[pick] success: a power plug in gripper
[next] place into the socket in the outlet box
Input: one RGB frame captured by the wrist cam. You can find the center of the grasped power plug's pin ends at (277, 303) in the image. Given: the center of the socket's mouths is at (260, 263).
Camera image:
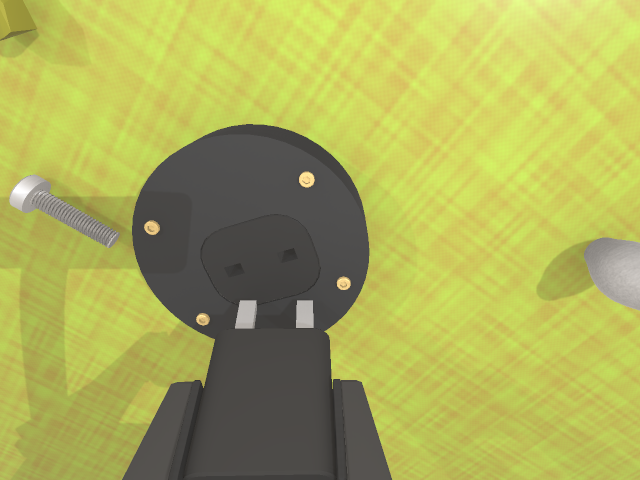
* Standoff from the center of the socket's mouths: 3.2 mm
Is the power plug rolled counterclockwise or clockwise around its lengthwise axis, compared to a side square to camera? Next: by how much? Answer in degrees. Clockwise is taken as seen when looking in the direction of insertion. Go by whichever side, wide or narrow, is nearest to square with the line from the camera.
Counterclockwise, 6 degrees
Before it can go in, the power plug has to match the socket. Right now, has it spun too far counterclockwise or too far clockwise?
clockwise
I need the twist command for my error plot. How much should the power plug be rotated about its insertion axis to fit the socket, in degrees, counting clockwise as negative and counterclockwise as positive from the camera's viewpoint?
20°
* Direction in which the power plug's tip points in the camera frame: [-0.02, -0.63, 0.78]
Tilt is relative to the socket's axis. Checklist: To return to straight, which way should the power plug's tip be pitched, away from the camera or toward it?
The tip should be pitched 12° away from the camera.
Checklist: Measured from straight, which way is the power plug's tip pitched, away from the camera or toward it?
The tip is pitched 12° toward the camera.
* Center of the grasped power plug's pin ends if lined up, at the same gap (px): (258, 267)
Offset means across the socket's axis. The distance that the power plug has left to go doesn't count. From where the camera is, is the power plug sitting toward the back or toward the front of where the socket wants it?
back
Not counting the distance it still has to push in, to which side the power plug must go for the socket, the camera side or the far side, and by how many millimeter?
To the camera side, 13.2 mm.
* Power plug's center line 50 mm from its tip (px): (265, 433)
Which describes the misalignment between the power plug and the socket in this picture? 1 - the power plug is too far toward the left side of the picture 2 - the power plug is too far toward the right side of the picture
2
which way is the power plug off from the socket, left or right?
right
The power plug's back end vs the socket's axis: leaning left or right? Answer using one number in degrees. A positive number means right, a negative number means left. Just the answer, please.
8
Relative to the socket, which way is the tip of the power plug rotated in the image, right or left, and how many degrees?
Left, 8 degrees
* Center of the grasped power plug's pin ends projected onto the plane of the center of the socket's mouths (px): (278, 298)
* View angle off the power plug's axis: 49 degrees
